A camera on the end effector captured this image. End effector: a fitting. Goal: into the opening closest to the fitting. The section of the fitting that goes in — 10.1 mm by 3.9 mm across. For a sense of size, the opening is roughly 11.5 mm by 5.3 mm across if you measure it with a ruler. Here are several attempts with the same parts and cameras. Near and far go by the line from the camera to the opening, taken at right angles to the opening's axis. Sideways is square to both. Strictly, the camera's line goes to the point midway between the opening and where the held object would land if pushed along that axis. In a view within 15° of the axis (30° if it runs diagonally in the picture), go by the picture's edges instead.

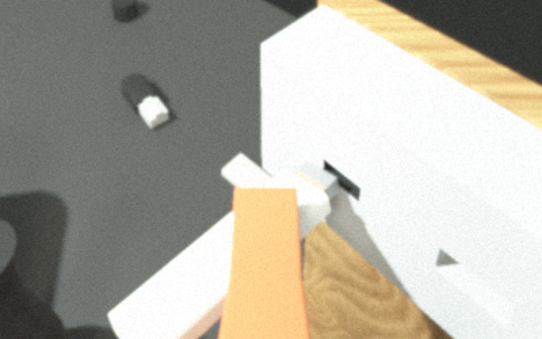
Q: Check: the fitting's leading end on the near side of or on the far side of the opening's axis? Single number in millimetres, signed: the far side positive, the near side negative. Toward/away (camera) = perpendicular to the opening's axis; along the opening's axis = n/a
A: 2.7
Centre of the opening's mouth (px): (341, 179)

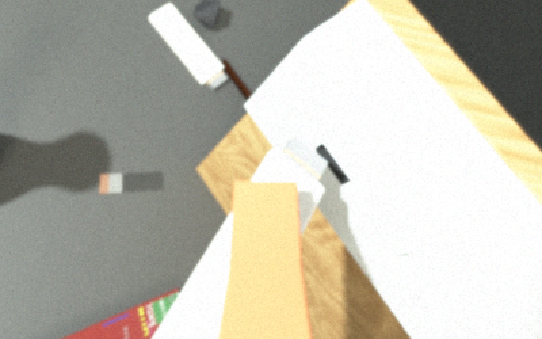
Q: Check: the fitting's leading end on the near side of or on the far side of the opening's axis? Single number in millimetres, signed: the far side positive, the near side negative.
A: -8.8
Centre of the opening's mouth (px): (332, 164)

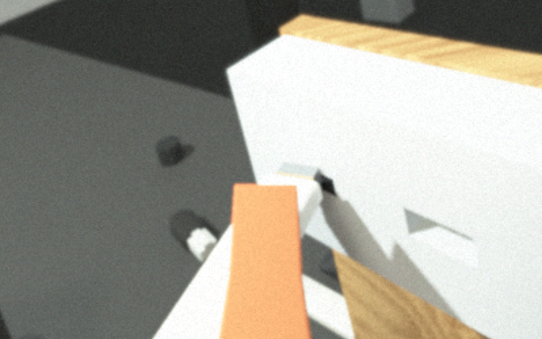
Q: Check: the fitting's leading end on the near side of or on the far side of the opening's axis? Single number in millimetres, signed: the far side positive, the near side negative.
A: 0.2
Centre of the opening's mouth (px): (318, 180)

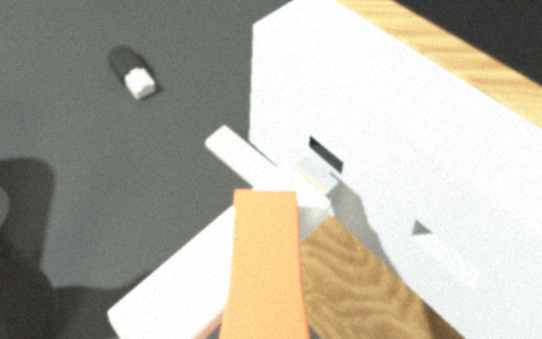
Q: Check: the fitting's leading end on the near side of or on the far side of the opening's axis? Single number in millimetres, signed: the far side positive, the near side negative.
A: -2.2
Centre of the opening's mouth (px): (325, 154)

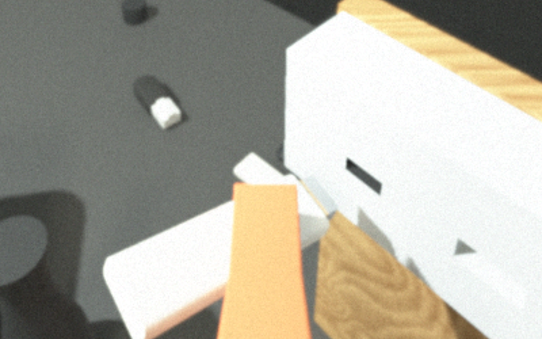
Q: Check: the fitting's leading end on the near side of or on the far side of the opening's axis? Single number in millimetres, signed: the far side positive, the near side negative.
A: 1.0
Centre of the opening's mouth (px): (363, 175)
